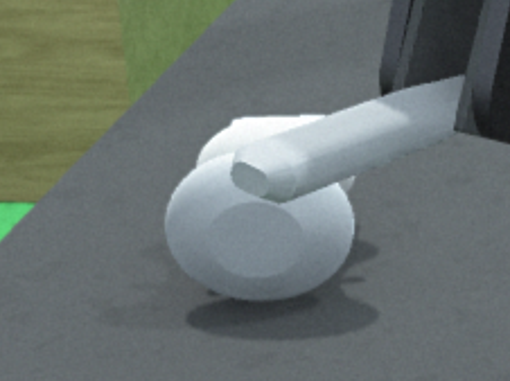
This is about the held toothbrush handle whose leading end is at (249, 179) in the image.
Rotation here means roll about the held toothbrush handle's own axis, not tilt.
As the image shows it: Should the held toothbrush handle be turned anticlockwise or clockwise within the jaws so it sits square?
anticlockwise
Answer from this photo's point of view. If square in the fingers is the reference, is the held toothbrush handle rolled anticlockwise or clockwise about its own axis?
clockwise
